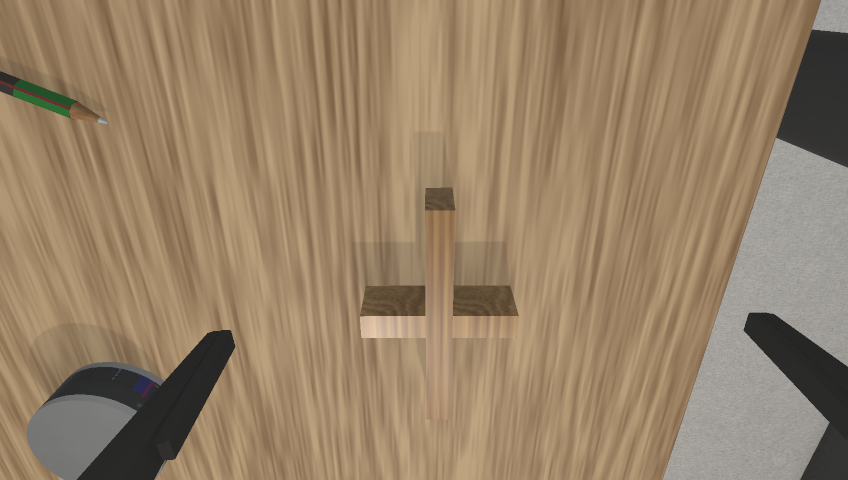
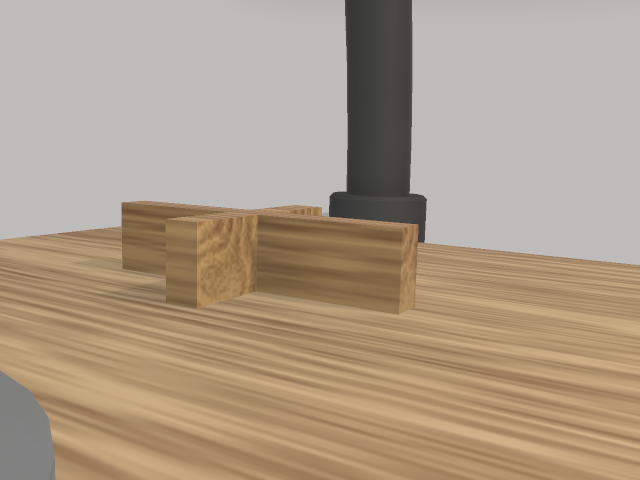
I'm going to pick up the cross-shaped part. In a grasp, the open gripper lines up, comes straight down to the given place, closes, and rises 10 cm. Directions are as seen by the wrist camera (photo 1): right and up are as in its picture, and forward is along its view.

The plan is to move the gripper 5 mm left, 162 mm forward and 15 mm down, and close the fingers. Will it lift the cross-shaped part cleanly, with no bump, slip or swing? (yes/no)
no
